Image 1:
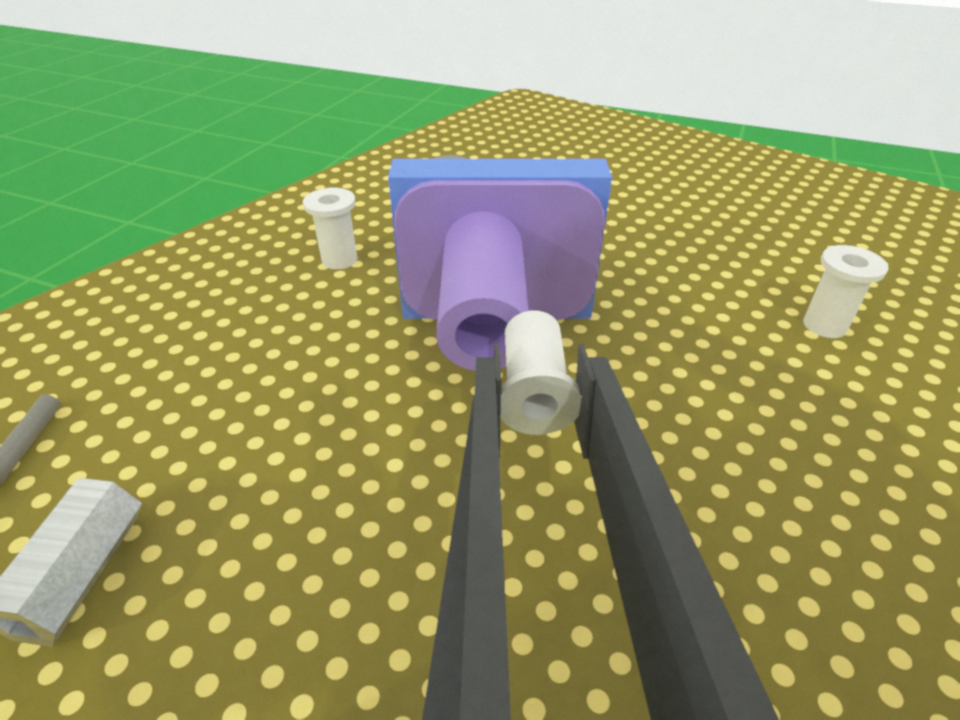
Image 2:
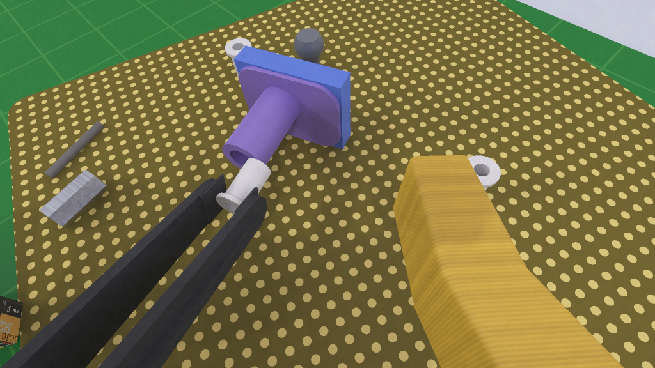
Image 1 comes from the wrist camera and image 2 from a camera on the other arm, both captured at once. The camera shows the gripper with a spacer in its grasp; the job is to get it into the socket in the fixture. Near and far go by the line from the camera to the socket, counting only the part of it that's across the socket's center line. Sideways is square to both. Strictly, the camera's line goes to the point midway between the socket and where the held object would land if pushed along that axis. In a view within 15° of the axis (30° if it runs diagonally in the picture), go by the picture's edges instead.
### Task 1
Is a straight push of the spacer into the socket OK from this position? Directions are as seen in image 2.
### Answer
No. Shift the spacer 8.4 mm left and 7.9 mm to the far side. Then slide it straight in.
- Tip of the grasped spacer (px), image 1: (532, 332)
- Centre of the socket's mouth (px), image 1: (483, 336)
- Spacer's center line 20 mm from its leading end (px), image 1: (538, 394)
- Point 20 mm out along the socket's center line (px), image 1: (483, 396)
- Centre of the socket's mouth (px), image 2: (242, 159)
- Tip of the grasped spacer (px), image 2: (259, 166)
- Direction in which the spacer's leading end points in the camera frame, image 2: [0.41, -0.79, 0.46]
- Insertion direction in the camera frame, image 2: [0.41, -0.79, 0.46]
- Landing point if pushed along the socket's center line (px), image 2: (261, 163)
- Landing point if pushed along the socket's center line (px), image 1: (532, 327)
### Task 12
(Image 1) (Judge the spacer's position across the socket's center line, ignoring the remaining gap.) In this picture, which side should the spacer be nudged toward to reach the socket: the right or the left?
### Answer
It should be nudged toward the left.
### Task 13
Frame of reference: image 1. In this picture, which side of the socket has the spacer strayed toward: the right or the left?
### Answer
It has strayed toward the right.
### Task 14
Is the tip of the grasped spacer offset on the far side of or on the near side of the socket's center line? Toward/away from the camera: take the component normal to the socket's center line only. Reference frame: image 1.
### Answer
Near side
